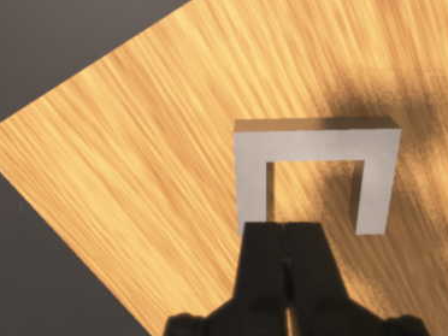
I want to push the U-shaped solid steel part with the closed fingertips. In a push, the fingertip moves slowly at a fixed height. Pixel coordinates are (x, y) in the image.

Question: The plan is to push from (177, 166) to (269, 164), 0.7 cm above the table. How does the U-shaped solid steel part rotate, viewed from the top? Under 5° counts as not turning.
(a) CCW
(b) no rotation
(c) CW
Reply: b

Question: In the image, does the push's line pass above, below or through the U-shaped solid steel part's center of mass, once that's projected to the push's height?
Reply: Through it

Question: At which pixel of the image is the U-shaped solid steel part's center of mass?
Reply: (311, 167)

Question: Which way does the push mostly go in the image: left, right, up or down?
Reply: right
